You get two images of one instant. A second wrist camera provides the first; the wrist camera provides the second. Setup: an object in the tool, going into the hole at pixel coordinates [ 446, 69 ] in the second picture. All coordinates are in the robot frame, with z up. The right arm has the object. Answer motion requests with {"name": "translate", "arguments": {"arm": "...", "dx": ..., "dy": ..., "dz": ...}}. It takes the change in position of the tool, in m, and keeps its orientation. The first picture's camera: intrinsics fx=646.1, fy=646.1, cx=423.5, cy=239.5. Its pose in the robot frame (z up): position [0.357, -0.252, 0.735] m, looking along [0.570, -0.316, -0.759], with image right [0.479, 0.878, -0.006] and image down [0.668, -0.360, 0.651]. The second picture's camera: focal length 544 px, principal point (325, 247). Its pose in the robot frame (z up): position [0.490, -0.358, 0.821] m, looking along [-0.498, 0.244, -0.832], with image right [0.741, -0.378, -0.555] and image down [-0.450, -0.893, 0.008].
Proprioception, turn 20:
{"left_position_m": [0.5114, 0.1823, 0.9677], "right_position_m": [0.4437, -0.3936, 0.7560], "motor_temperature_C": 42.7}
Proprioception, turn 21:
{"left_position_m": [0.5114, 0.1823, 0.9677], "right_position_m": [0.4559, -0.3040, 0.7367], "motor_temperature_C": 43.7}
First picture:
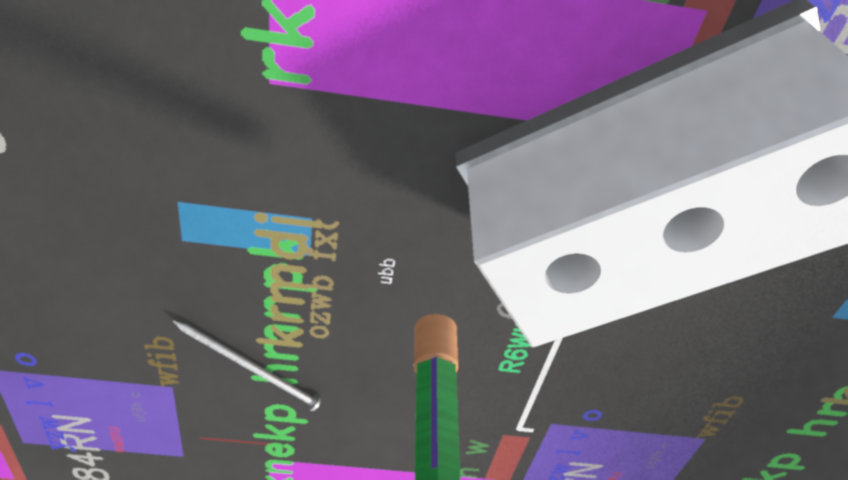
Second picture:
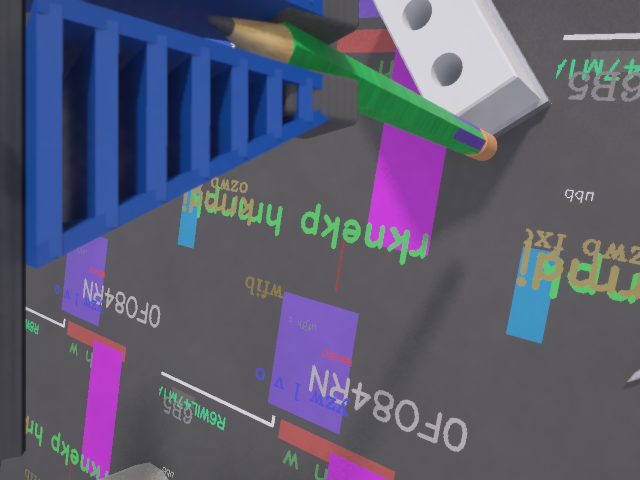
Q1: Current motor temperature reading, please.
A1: 43.7 C
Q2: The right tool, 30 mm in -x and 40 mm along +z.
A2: {"name": "translate", "arguments": {"arm": "right", "dx": -0.0300, "dy": 0.0000, "dz": 0.0400}}
